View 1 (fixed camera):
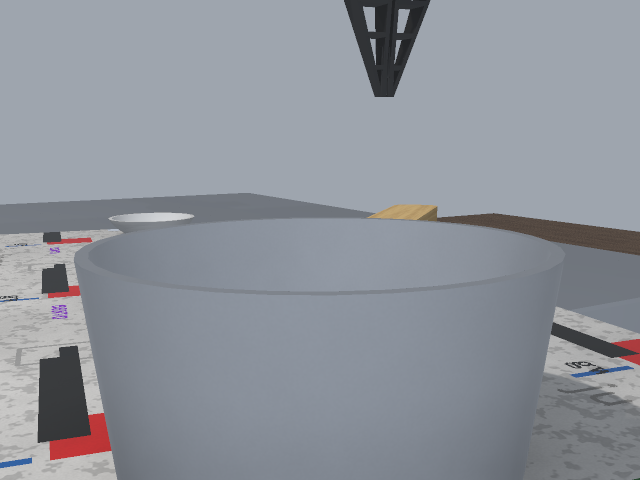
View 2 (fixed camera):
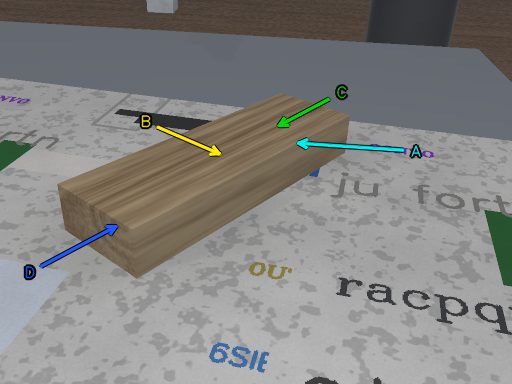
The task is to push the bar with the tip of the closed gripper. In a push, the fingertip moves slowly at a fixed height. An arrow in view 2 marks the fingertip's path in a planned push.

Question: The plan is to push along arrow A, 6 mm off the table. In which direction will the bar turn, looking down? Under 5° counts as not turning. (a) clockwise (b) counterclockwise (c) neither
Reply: b
